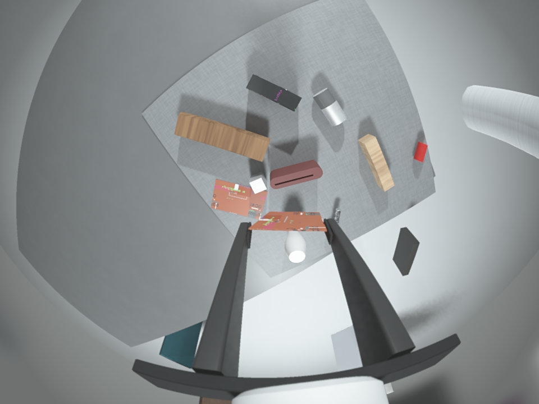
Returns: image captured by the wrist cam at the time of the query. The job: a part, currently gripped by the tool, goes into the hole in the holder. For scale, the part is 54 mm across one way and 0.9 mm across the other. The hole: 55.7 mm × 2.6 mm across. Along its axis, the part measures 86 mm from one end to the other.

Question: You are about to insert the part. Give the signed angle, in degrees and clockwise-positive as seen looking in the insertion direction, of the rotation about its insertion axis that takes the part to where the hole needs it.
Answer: -14°

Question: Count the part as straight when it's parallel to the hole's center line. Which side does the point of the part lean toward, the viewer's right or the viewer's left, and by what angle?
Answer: The viewer's right, 4°

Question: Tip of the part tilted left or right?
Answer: Right

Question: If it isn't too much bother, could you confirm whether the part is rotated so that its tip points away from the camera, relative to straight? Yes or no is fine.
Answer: Yes

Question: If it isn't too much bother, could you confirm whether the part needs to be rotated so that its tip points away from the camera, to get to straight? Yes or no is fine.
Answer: No

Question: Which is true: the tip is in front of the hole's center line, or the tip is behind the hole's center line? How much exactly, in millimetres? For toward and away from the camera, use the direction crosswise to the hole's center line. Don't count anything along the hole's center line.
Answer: 4.1 mm behind

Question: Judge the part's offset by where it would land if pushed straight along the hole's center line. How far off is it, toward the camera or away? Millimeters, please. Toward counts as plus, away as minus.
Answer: -4.1 mm
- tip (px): (294, 212)
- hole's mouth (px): (294, 179)
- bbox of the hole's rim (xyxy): [274, 174, 313, 185]
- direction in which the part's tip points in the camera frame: [0.17, -0.09, 0.98]

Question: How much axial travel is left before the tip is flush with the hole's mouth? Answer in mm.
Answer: Unclear at this size: roughly 71 to 101 mm. A closer look would settle it.
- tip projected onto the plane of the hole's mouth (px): (288, 184)
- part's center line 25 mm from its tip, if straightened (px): (296, 225)
